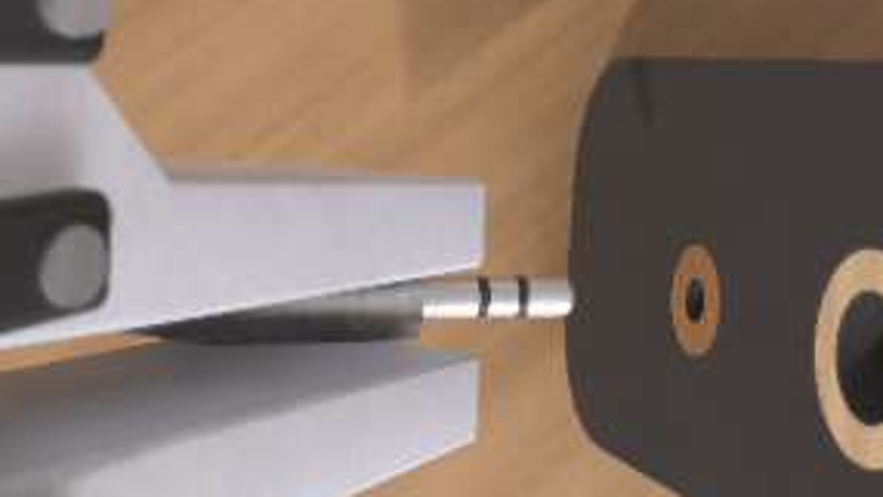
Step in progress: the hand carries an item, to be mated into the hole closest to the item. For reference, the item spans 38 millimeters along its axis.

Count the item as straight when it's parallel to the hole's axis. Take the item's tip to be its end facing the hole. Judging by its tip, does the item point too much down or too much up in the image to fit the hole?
up

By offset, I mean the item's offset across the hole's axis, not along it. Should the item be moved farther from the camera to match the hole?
No
